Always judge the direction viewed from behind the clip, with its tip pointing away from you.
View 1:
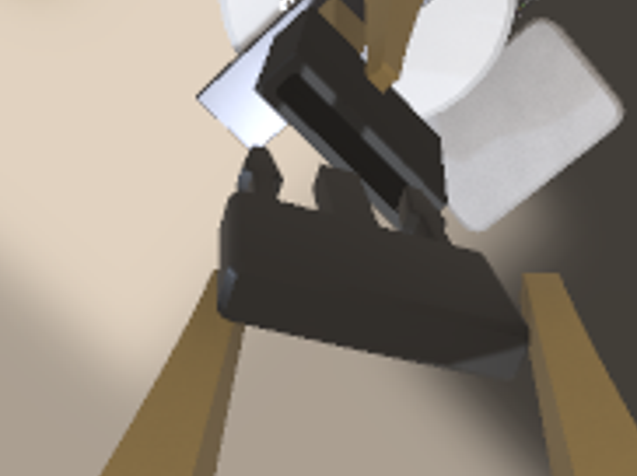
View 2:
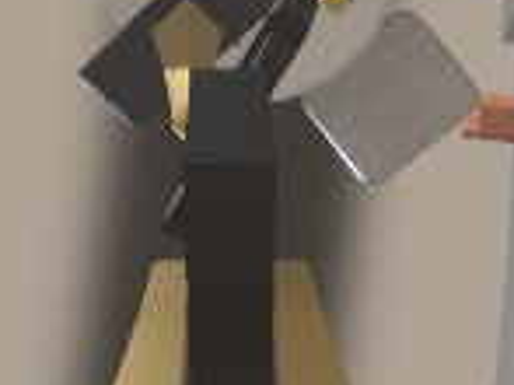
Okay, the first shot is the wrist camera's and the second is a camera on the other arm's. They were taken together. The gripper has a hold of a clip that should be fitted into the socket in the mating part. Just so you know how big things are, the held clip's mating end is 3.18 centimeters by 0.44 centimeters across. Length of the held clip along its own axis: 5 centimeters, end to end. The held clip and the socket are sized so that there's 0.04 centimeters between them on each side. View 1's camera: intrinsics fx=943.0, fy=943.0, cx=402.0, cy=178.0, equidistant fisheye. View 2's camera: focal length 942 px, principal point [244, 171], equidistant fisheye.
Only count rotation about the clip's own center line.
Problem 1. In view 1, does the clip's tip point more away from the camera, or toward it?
Away

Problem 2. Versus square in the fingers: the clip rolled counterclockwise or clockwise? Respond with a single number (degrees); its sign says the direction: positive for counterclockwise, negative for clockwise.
-18

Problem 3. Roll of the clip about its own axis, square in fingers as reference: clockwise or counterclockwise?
Clockwise
